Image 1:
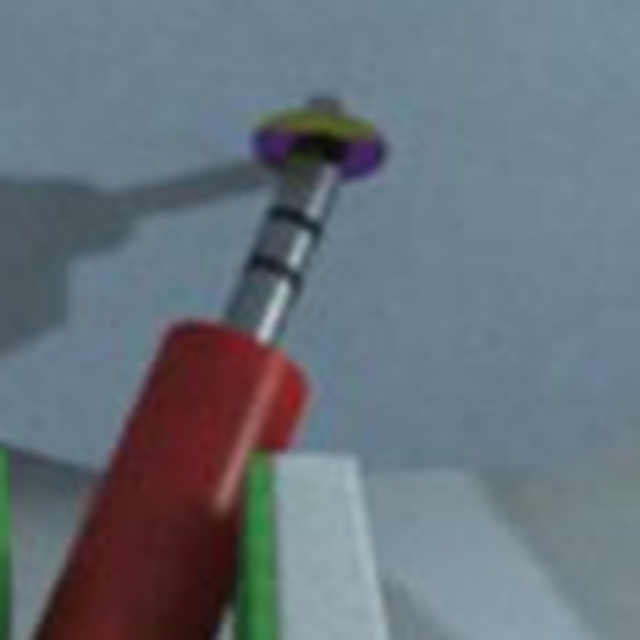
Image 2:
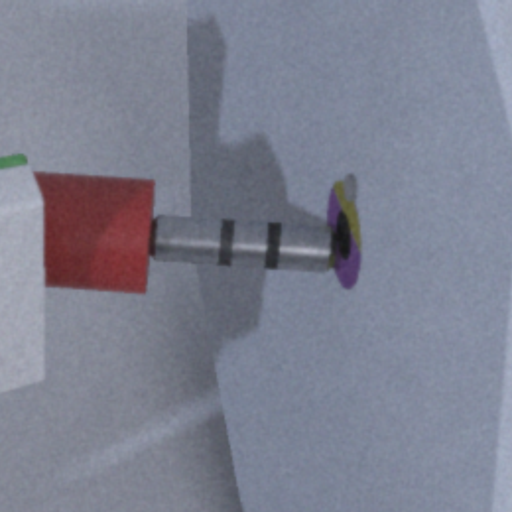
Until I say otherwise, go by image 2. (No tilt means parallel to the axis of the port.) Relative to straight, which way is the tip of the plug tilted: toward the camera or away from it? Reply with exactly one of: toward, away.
toward
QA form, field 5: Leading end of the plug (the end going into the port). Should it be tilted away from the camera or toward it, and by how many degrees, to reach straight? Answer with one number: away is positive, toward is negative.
12°
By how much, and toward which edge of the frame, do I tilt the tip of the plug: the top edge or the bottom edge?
11° toward the top edge
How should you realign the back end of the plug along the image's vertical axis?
Tilt it down
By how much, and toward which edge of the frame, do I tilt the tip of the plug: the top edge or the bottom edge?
11° toward the top edge
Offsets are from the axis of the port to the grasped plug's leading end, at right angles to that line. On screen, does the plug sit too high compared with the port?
No
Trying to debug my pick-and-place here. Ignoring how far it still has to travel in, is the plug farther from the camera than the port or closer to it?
Farther
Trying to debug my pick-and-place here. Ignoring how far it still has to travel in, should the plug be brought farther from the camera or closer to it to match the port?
Closer
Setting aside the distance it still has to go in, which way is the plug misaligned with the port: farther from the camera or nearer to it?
Farther
